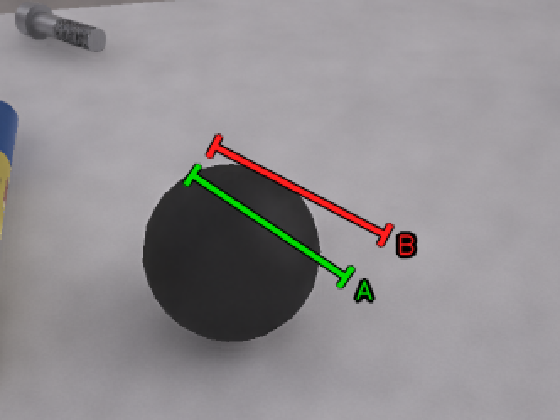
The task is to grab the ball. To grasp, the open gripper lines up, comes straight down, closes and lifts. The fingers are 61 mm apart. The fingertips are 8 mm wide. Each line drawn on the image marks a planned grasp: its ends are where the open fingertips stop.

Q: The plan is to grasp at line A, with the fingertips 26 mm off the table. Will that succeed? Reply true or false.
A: true
